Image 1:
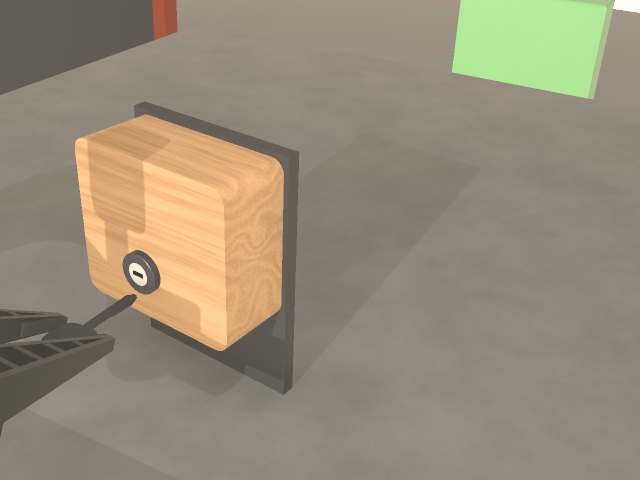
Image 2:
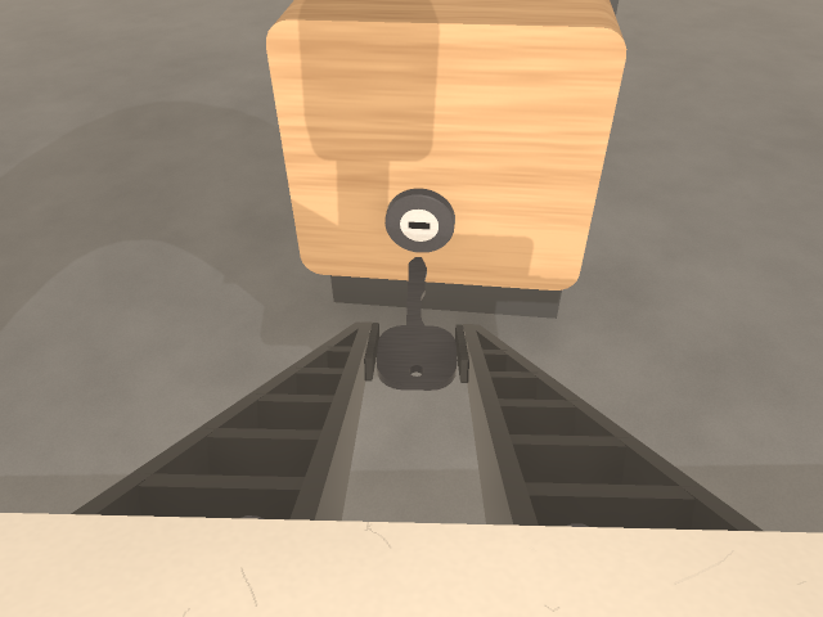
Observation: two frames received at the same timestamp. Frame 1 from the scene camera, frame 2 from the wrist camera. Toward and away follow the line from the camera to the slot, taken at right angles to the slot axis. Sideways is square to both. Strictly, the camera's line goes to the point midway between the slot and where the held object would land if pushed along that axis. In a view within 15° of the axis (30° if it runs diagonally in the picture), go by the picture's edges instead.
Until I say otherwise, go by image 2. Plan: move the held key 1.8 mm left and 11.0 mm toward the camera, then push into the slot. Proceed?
Not yet. Tilt the held key's rear end 6° left, pivoting on its tip. Then make that move, and guide it straight in.
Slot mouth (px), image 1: (138, 274)
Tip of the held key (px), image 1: (135, 296)
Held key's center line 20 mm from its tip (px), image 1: (106, 315)
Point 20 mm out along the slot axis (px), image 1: (106, 292)
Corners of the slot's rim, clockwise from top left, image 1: (132, 269), (142, 274), (143, 279), (133, 274)
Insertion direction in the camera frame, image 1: [0.57, -0.38, 0.73]
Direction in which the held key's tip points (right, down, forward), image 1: [0.49, -0.41, 0.77]
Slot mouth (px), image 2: (419, 225)
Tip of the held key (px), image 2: (418, 259)
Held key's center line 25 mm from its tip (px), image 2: (417, 310)
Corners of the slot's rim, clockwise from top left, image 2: (408, 221), (430, 222), (430, 229), (408, 228)
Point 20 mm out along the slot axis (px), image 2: (411, 264)
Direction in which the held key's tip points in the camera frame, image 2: [0.03, -0.67, 0.74]
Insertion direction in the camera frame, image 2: [0.13, -0.67, 0.73]
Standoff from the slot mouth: 3.0 mm
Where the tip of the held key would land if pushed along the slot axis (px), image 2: (419, 253)
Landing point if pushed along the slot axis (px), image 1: (139, 293)
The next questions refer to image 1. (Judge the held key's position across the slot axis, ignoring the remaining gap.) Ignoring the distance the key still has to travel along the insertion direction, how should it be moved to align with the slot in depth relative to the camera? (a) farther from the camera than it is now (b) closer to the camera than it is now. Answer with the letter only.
b
